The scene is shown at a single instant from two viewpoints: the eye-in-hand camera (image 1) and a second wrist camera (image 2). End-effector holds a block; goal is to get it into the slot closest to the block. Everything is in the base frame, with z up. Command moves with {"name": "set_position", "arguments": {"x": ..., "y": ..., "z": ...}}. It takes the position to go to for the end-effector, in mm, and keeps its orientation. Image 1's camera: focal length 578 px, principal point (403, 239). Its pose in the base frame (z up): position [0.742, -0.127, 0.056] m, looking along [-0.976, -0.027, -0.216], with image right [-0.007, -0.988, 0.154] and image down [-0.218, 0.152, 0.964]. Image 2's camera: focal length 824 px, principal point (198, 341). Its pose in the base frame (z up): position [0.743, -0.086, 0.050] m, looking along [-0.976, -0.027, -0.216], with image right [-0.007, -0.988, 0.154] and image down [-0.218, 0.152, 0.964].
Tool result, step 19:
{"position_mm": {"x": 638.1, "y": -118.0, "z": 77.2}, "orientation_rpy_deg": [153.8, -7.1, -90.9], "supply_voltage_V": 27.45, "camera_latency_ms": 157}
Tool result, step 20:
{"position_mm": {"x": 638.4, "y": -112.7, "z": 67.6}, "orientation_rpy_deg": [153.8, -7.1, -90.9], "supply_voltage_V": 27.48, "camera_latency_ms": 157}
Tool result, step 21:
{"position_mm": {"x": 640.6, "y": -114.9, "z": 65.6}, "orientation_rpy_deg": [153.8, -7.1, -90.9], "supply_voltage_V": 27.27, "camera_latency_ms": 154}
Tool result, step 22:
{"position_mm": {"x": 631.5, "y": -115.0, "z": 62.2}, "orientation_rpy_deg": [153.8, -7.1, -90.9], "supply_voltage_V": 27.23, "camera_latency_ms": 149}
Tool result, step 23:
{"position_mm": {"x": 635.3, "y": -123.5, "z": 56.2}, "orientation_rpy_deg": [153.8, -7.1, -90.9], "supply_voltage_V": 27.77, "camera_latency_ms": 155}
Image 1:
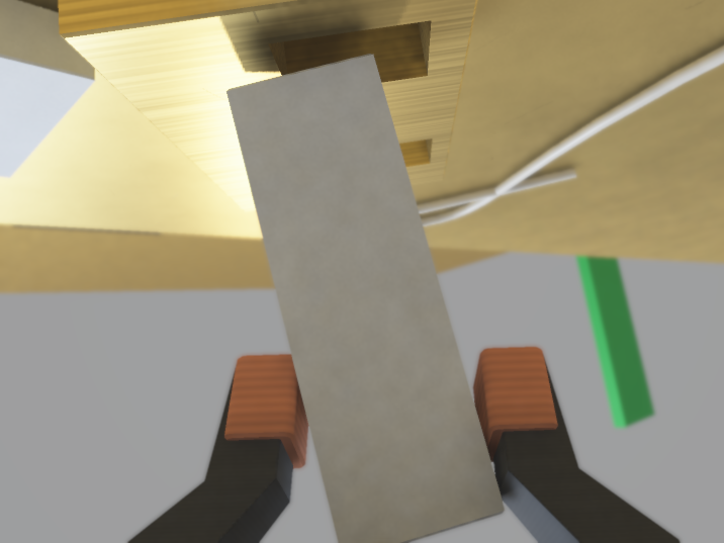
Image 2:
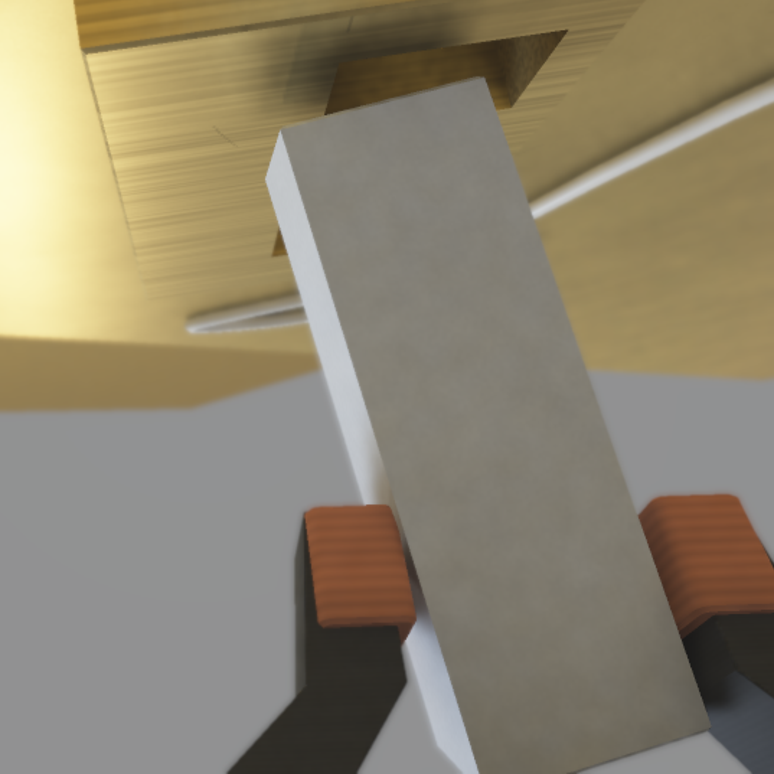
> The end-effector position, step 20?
{"x": 638.4, "y": -112.7, "z": 67.6}

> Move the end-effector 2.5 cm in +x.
{"name": "set_position", "arguments": {"x": 660.3, "y": -123.5, "z": 56.2}}
